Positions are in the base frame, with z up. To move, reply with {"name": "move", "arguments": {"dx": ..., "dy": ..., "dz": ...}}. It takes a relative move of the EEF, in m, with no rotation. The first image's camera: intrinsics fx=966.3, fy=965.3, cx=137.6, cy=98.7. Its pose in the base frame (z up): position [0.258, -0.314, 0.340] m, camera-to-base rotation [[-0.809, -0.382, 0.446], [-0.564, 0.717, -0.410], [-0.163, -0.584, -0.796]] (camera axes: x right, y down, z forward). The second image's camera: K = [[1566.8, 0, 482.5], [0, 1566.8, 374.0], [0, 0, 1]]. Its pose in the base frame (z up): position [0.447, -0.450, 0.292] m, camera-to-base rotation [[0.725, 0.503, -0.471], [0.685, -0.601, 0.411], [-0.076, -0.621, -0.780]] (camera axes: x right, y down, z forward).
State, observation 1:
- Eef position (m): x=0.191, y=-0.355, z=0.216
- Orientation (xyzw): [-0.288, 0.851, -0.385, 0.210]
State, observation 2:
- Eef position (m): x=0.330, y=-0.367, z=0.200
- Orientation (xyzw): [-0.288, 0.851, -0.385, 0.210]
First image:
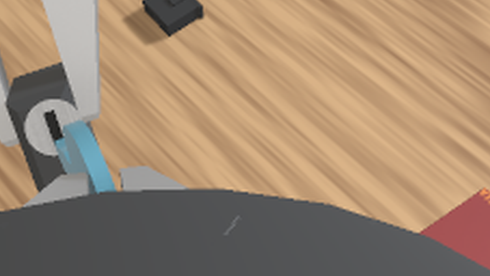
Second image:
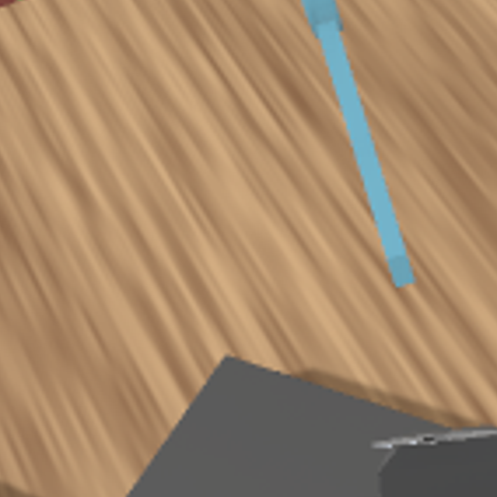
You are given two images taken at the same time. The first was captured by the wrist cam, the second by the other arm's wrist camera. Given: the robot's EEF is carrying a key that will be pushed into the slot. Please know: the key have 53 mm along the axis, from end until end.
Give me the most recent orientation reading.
[-0.288, 0.851, -0.385, 0.210]

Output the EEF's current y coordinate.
-0.367 m

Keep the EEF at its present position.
{"name": "move", "arguments": {"dx": 0.000, "dy": 0.000, "dz": 0.000}}
